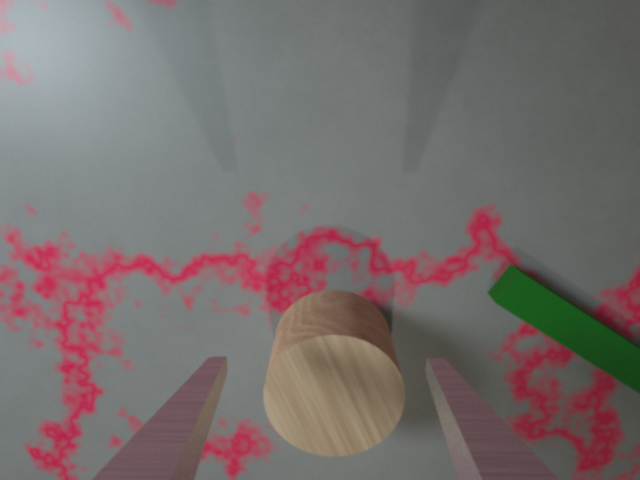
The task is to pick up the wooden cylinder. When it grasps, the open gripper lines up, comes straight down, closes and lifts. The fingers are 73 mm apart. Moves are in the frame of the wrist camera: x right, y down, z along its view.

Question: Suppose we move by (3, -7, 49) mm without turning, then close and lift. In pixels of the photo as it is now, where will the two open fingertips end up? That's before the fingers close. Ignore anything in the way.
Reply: (253, 322) and (408, 322)

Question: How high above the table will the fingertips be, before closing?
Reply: 32 mm

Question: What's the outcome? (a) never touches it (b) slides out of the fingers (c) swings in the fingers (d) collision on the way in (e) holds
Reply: b

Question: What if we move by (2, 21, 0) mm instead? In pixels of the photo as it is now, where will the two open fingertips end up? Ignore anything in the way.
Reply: (232, 420) and (430, 422)

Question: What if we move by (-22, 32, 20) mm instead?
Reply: (182, 428) and (360, 429)

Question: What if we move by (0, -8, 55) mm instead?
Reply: (249, 316) and (400, 317)

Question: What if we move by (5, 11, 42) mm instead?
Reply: (255, 362) and (415, 363)
